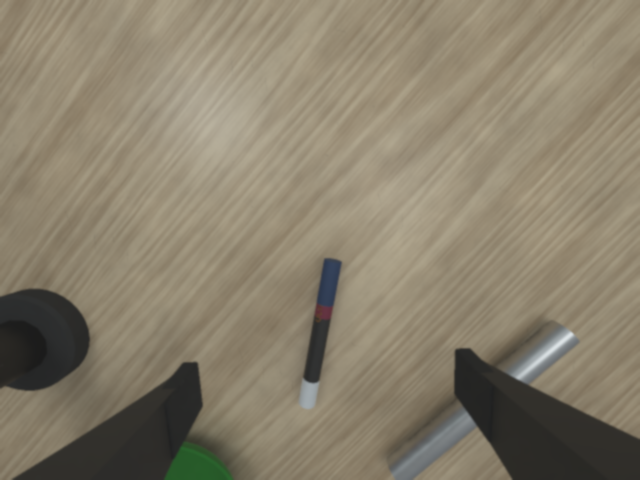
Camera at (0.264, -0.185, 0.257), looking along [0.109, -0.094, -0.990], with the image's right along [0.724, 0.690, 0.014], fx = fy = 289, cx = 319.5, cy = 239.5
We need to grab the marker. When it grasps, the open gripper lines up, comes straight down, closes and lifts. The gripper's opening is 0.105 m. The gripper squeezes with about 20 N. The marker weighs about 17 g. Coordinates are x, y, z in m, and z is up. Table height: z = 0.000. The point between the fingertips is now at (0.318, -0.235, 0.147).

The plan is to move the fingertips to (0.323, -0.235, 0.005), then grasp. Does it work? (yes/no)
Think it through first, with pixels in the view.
Open fingertips: (267, 286) and (383, 281)
Their height above the table: 0.005 m
Way in: clear.
The fingers overlap it by 0.011 m from their tips.
Width at the pads: 0.019 m
Once gripped, the pads press on it head-on.
Weight: about 17 g
Center of mass: (319, 333), 0.047 m horizontally from the middle of where it's gripped
The pads can hold that.
Answer: yes

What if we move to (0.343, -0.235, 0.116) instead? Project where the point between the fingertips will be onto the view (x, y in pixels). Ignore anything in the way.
(359, 371)

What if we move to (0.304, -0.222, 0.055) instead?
(322, 274)

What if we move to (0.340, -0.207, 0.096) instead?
(383, 315)

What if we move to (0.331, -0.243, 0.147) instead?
(336, 408)
